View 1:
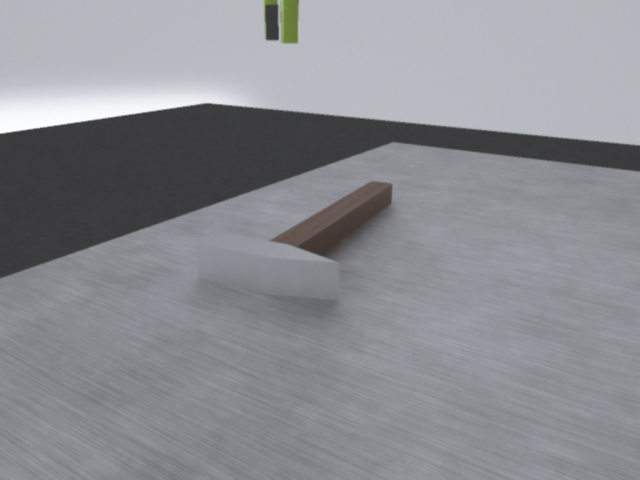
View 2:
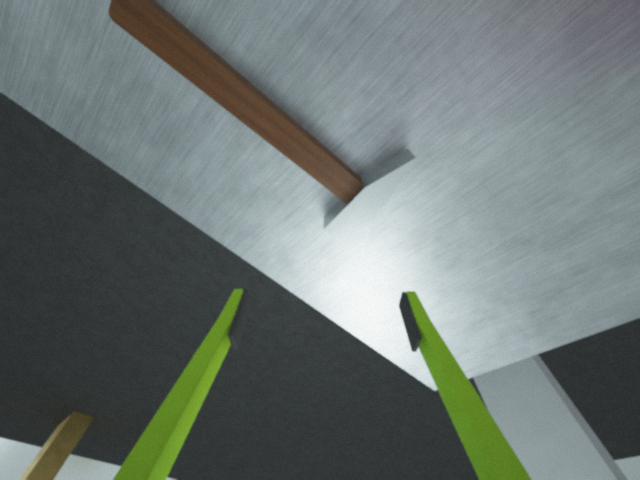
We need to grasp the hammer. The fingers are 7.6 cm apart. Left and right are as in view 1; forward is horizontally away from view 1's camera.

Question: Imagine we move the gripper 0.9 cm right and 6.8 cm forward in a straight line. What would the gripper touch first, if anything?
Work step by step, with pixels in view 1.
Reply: Path of the gripper's tip: (279, 41) to (296, 39)
Height above the table: 17.3 cm to 17.3 cm
Nothing is in the way.
Answer: Nothing
